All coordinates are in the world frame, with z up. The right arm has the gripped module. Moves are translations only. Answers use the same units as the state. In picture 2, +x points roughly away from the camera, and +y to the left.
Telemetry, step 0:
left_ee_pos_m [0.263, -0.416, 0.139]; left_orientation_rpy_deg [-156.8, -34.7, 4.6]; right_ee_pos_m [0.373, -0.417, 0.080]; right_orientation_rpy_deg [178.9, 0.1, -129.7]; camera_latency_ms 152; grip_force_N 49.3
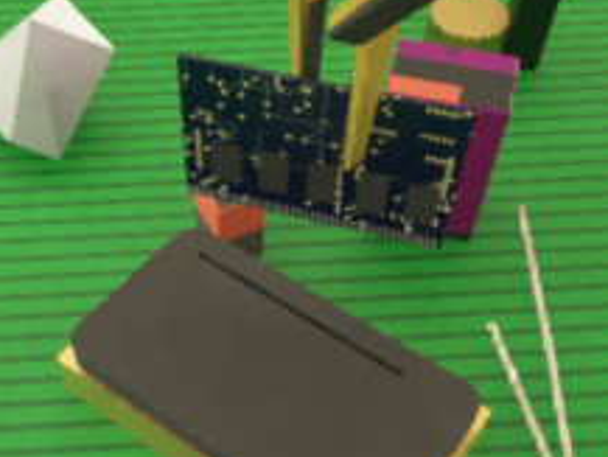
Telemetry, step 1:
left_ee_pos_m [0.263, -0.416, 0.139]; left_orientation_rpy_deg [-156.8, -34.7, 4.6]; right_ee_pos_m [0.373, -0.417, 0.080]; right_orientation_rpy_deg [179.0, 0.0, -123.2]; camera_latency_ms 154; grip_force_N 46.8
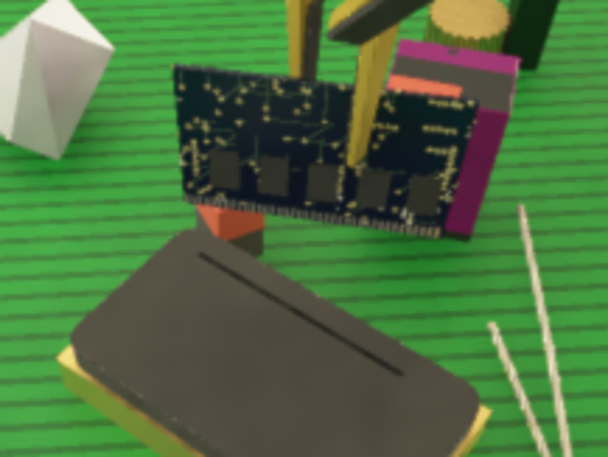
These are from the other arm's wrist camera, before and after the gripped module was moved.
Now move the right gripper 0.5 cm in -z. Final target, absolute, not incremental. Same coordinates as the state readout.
[0.373, -0.417, 0.075]

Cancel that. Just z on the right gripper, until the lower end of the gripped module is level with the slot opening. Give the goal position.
[0.373, -0.417, 0.055]
